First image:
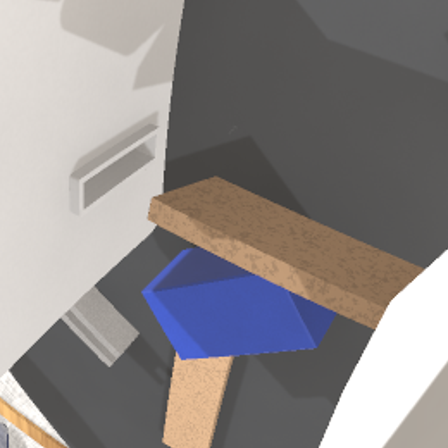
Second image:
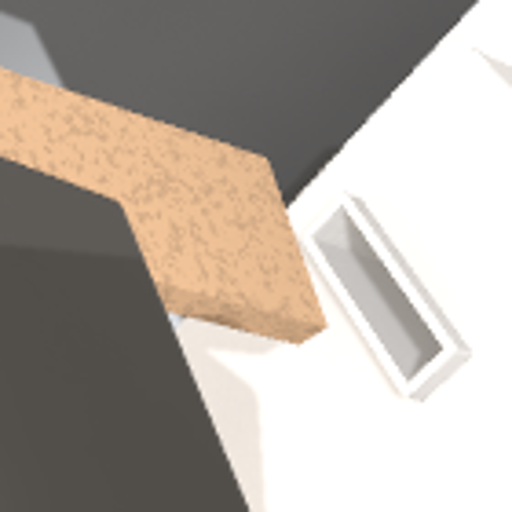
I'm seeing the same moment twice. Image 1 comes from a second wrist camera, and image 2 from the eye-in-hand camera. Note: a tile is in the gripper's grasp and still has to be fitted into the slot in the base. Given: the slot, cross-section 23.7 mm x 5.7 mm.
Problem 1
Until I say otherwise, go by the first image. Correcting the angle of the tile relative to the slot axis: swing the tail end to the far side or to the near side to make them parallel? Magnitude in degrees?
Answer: 3.0° to the far side

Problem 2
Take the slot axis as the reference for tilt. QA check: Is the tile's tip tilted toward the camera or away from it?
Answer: The tip is tilted 3.0° away from the camera.

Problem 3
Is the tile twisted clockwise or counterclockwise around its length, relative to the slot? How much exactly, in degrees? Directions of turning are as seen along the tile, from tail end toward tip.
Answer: 14.6° clockwise

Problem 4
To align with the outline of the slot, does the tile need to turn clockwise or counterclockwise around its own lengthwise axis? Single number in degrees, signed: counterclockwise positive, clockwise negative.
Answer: 14.6

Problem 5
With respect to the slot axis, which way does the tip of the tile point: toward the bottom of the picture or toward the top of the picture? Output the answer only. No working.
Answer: Up

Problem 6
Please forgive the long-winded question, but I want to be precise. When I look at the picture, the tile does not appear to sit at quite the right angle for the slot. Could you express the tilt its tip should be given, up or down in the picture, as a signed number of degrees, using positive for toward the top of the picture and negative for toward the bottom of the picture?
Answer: -2.4°

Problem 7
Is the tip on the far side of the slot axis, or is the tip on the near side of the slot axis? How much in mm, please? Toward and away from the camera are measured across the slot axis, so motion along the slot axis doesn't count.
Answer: 1.1 mm to the far side

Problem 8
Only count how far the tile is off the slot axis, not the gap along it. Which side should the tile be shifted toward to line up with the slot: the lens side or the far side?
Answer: the lens side
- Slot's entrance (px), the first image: [121, 169]
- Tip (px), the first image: [183, 195]
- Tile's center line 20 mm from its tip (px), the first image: [271, 238]
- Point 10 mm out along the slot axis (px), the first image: [162, 187]
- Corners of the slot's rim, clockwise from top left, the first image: [83, 183], [156, 133], [154, 158], [84, 209]
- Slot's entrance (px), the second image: [373, 289]
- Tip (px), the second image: [283, 249]
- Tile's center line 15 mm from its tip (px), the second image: [186, 220]
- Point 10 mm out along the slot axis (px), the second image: [311, 268]
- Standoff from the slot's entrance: 14.3 mm
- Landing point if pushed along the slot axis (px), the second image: [372, 280]
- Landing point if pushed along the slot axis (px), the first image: [124, 169]
